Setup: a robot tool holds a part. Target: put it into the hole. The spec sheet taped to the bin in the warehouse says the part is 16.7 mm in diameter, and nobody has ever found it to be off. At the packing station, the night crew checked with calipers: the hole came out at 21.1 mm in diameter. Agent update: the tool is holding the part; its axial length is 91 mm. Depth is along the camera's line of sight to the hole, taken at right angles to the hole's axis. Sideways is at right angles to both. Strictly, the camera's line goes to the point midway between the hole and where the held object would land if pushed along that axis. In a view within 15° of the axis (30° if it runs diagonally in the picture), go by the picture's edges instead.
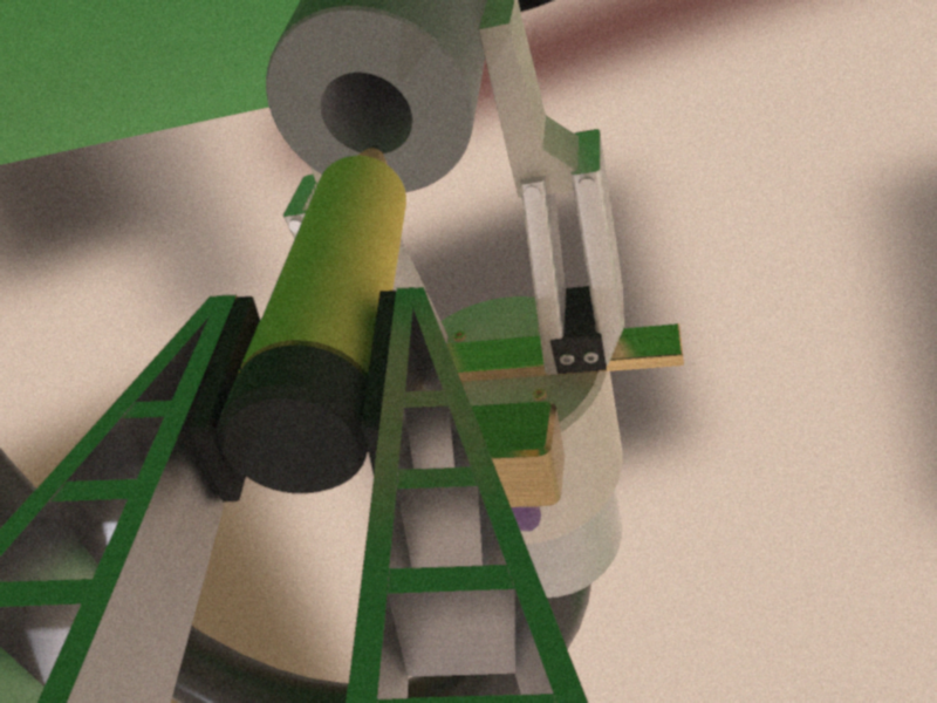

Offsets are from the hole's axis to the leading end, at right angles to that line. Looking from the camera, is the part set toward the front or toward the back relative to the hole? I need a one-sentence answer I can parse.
It is set toward the front.
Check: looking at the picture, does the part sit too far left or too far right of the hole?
Too far right
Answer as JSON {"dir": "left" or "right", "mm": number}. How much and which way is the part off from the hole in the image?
{"dir": "right", "mm": 4}
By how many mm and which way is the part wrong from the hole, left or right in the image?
4 mm right
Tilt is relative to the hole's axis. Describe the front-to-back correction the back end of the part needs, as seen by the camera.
Leaning away from the camera
